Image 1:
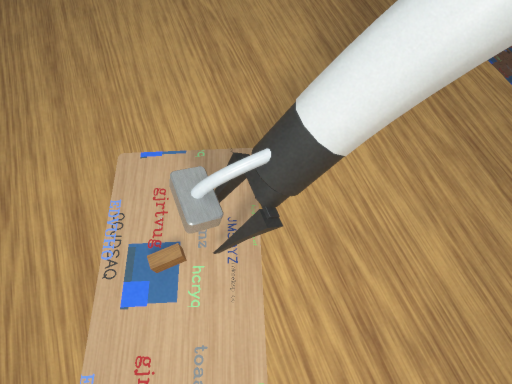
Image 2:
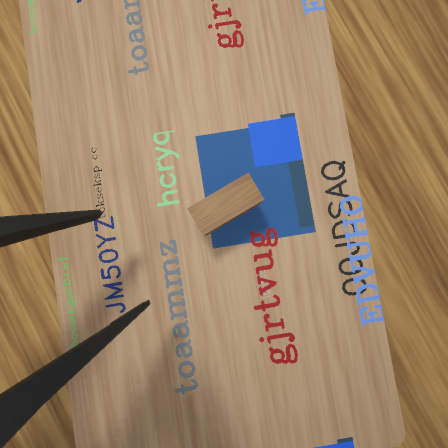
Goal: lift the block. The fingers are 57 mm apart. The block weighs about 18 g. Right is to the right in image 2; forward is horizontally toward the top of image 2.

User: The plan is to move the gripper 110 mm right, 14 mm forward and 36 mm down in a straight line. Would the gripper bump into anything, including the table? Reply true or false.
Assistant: true
